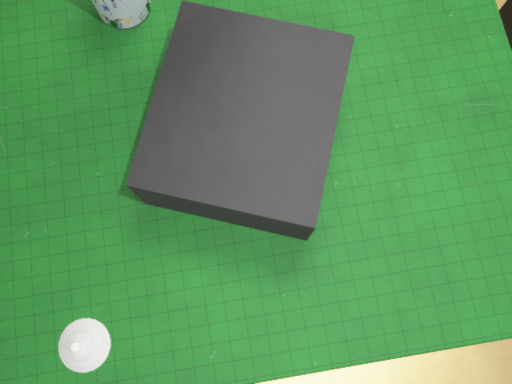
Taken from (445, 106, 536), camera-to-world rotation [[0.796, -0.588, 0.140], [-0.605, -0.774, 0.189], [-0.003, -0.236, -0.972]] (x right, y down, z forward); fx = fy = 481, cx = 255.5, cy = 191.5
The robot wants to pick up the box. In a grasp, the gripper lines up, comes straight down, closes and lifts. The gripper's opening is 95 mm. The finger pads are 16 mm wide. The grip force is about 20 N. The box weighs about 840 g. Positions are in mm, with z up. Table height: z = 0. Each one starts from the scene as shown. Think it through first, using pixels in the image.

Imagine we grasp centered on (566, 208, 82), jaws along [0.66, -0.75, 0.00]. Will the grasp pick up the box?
Open fingertips: (245, 139) and (339, 157)
Their height above the table: 82 mm
Way in: a finger hits the box at (243, 145).
Answer: No

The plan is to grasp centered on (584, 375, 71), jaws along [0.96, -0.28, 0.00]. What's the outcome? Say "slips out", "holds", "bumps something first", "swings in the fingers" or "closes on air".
Open fingertips: (168, 40) and (250, 12)
Their height above the table: 71 mm
Way in: clear.
The fingers overlap it by 15 mm from their tips.
They meet a corner or a slope.
That's too steep for friction to hold.
Answer: slips out
